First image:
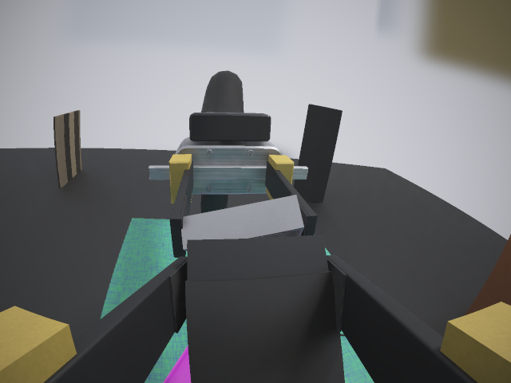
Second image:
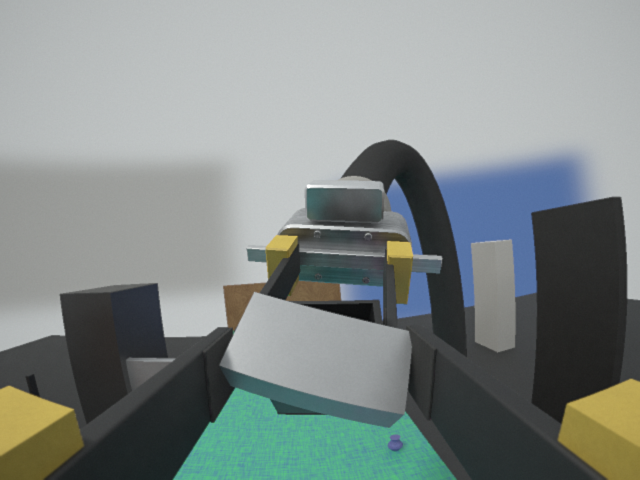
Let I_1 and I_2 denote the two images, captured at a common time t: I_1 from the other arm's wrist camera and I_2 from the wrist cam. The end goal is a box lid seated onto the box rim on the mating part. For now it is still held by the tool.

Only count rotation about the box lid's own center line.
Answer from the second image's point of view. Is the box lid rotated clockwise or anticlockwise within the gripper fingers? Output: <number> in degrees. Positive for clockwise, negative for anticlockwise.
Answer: +15
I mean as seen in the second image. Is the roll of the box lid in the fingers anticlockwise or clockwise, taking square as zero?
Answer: Clockwise
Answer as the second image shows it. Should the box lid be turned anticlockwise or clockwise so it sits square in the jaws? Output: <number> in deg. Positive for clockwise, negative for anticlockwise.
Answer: -15
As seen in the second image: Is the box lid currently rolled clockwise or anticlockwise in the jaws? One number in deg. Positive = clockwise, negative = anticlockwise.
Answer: +15
